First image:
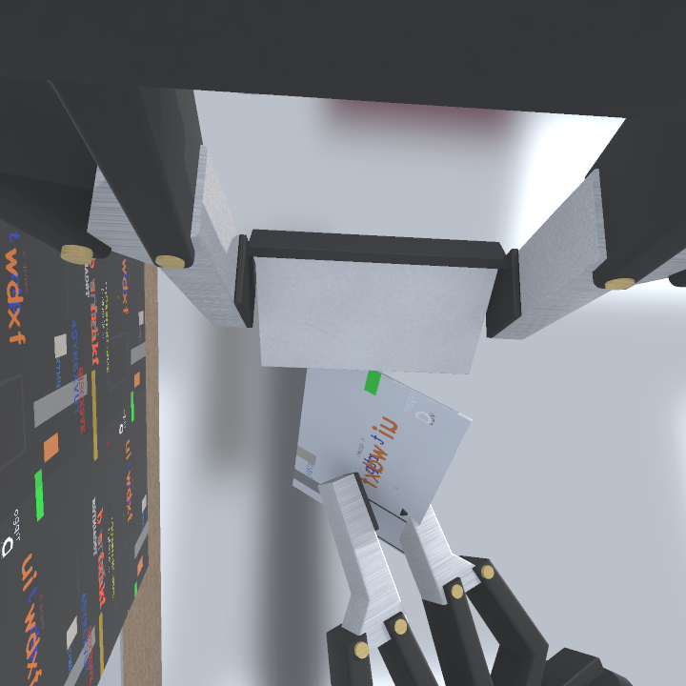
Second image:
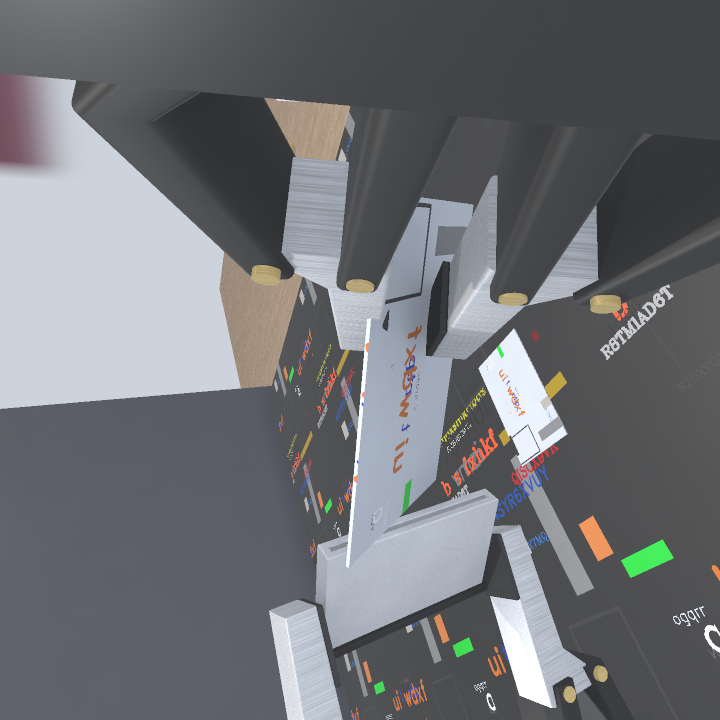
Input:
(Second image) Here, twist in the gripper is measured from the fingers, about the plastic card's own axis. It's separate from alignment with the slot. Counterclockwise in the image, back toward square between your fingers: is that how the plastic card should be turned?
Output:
Yes
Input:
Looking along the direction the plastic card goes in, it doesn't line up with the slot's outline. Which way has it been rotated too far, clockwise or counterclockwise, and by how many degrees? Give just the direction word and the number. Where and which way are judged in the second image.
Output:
counterclockwise 30.4
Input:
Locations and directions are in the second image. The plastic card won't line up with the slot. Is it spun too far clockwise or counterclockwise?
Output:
It's spun 30.4° too far counterclockwise.
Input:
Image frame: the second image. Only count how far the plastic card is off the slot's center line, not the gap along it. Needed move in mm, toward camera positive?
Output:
-5 mm
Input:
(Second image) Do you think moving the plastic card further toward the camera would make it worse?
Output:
Yes
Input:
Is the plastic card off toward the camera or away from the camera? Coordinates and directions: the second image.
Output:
toward the camera
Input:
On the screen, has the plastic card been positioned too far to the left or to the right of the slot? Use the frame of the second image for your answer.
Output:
It has been positioned too far to the left.
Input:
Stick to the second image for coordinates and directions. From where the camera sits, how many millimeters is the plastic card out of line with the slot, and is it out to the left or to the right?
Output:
5 mm, to the left
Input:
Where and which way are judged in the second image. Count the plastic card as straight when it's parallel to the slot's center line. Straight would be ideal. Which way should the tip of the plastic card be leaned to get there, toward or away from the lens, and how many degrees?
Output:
Away from the lens, 7.4°
